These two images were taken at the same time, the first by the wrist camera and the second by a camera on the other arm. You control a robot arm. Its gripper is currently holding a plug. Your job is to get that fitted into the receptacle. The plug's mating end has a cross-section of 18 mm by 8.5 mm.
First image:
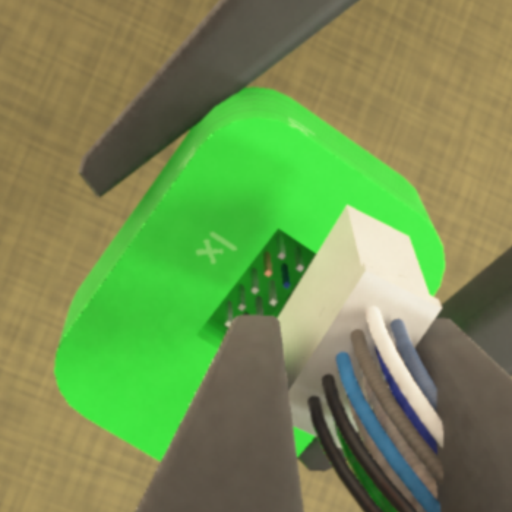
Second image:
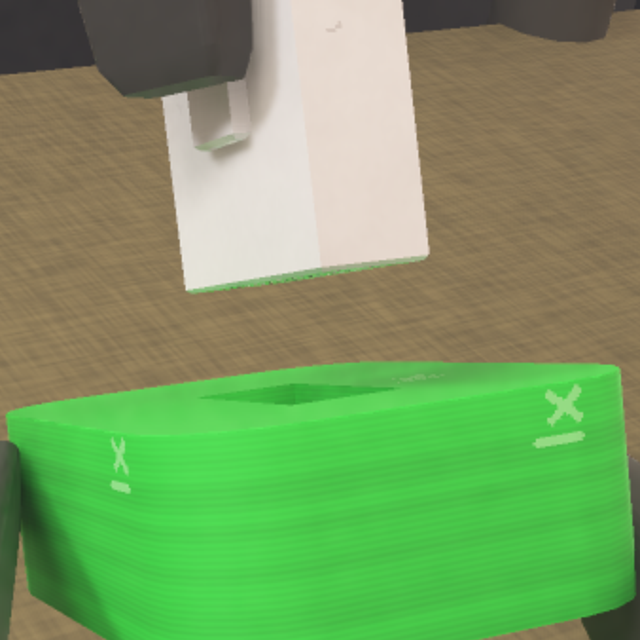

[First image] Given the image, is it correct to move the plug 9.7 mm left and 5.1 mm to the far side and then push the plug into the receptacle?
Not yet. Roll the plug 7° clockwise, as seen from its back end. Then make that move, and guide it straight in.
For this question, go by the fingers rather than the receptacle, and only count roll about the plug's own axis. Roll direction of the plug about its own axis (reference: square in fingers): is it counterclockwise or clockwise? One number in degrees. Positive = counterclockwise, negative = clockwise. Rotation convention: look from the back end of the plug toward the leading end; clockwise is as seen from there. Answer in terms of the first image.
-27
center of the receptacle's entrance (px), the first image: (264, 301)
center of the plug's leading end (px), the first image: (339, 281)
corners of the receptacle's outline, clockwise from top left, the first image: (278, 227), (335, 265), (251, 370), (195, 335)
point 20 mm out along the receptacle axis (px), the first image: (270, 372)
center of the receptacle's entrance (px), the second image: (292, 393)
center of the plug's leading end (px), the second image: (300, 277)
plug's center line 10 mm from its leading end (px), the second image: (283, 133)
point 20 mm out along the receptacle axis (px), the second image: (265, 133)
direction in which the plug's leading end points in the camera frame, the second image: [0.13, 0.99, 0.08]
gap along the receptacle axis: 8.8 mm
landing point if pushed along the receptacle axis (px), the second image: (313, 403)
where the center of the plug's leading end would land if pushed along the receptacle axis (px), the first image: (332, 254)
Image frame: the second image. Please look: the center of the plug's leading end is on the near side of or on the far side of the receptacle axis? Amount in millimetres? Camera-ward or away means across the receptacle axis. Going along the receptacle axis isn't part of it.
near side, 10.8 mm
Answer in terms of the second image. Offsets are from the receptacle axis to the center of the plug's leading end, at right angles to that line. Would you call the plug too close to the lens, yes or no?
Yes
